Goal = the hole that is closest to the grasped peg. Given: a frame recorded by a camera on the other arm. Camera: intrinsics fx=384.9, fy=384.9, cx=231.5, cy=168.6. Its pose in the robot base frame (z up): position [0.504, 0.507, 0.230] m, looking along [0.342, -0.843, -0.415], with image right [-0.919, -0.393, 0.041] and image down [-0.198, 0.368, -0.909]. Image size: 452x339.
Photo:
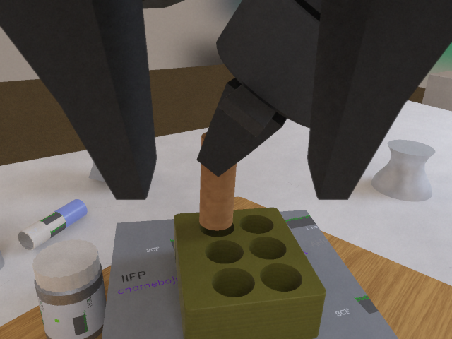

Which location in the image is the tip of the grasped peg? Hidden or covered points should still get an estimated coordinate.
(215, 221)
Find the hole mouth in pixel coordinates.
(217, 226)
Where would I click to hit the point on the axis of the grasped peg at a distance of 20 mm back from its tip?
(217, 194)
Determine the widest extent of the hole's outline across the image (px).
35
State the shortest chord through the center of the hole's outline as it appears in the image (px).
19
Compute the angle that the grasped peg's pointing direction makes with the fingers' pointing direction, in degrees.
32
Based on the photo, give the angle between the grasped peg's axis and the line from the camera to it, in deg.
58
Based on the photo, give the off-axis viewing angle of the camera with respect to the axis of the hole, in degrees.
57
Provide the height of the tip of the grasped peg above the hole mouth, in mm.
4.7
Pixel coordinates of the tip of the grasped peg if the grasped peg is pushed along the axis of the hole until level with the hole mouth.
(215, 227)
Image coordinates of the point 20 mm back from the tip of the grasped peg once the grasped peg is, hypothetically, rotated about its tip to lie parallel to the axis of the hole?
(216, 194)
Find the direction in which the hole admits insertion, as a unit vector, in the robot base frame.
[0.00, 0.00, -1.00]
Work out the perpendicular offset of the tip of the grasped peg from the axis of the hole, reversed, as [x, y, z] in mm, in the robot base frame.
[-0.6, -0.6, 0.0]
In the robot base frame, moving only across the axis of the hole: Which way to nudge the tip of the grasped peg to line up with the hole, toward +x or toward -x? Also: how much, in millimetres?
0.6 mm -x
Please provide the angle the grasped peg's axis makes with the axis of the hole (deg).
1
